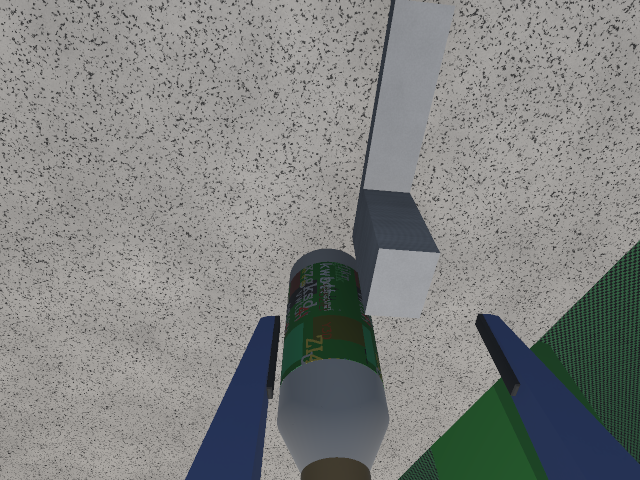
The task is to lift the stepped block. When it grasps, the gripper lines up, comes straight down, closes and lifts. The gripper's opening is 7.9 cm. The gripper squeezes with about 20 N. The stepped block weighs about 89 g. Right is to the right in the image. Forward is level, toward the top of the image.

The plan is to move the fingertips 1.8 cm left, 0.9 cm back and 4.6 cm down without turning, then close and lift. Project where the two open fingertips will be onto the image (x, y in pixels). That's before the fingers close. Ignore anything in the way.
[252, 270] and [405, 269]

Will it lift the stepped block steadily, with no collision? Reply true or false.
false

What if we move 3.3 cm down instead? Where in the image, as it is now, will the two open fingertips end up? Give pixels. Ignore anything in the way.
[286, 271] and [451, 269]

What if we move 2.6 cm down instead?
[284, 280] and [455, 278]

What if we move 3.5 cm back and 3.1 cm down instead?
[288, 328] and [440, 326]

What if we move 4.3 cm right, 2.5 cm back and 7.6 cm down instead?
[362, 261] and [491, 260]

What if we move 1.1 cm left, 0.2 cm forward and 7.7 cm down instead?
[270, 222] and [408, 221]

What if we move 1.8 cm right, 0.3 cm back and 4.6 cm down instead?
[321, 259] and [476, 258]

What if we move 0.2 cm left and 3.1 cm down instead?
[281, 273] and [448, 272]
